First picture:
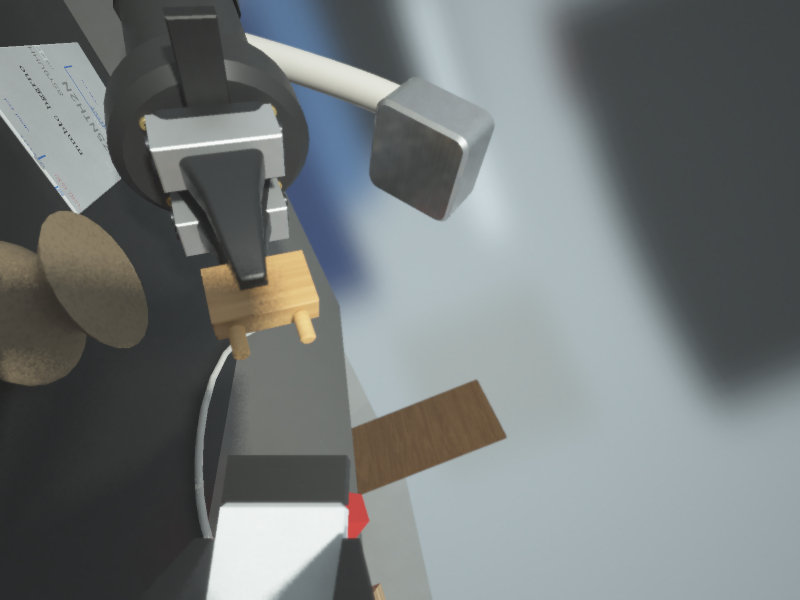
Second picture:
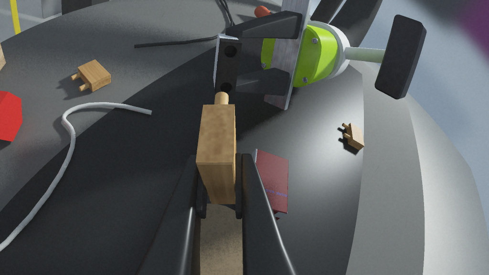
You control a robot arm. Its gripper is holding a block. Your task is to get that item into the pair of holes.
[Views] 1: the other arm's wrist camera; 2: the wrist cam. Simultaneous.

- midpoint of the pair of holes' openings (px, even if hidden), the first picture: [291, 458]
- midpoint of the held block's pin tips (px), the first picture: [276, 348]
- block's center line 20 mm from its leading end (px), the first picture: [261, 293]
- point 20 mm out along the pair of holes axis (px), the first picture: [298, 380]
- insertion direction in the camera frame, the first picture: [0.00, 0.90, -0.43]
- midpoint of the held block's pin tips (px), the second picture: [223, 113]
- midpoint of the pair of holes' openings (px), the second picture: [228, 70]
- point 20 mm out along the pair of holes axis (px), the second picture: [233, 84]
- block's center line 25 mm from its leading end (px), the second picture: [220, 173]
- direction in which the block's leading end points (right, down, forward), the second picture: [-0.02, -0.81, 0.59]
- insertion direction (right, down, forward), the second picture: [-0.16, -0.56, 0.82]
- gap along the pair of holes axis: 30.6 mm
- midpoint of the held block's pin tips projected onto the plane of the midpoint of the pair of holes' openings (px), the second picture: [218, 85]
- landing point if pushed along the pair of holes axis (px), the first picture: [263, 460]
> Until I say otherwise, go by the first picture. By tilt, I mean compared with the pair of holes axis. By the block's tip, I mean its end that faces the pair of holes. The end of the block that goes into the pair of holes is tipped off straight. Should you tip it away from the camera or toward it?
away
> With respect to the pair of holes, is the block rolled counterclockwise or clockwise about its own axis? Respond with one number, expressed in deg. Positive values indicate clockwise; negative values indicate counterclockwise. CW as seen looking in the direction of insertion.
-10
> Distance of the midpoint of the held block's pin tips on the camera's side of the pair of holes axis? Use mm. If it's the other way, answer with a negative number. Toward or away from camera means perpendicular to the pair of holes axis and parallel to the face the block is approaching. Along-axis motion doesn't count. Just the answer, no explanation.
-5.7
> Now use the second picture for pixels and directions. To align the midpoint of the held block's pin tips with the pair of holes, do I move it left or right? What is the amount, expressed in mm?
right, 6.3 mm
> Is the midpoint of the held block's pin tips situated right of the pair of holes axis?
no
